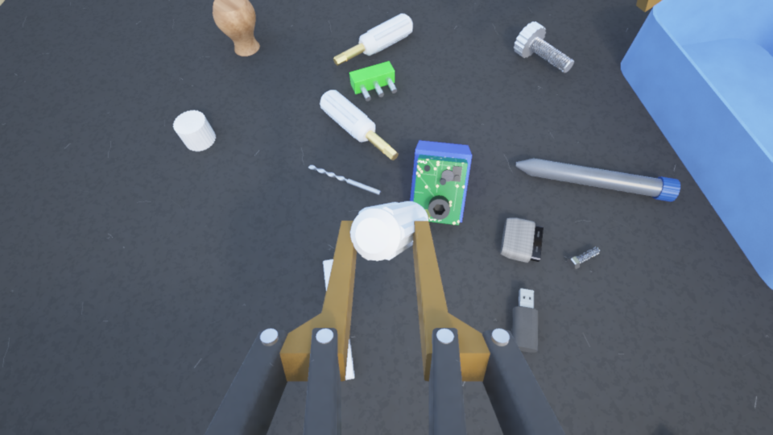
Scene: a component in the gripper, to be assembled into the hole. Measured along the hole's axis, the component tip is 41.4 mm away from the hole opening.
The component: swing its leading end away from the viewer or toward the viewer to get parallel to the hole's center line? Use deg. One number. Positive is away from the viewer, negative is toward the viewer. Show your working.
Leading end at [423, 215]
50 mm back along its center line: [399, 224]
If it were straight, that would be at [418, 251]
The difference has a component of 22.6 px toward the viewer
At about 2.16 px/mm, that's 22.6 / 2.16 = 10.5 mm
Its tail end leans asin(10.5 / 50) = 12° that way, so its leading end points away from the viewer
Answer: -12

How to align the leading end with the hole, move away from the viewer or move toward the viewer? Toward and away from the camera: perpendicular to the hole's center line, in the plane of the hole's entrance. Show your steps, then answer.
Leading end at [423, 215], hole at [439, 209]
Gap along the axis ≈ 41.4 mm
Pushed straight in, it lands at [426, 195]
Its miss has a component of 13.2 px toward the viewer
Scale that way ≈ 1.49 px/mm
Offset = 13.2 / 1.49 = 8.9 mm
Answer: away

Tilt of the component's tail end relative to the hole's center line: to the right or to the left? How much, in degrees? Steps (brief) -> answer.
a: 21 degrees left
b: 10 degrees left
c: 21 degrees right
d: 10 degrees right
Leading end at [423, 215]
50 mm back along its center line: [399, 224]
If it were straight, that would be at [418, 251]
The difference has a component of 21.2 px to the left
At about 2.32 px/mm, that's 21.2 / 2.32 = 9.1 mm
Its tail end leans asin(9.1 / 50) = 10° that way, so its leading end points to the right
Answer: b
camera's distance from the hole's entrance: 26.4 cm
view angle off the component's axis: 13 degrees
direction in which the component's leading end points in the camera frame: [0.30, -0.09, 0.95]
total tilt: 16 degrees
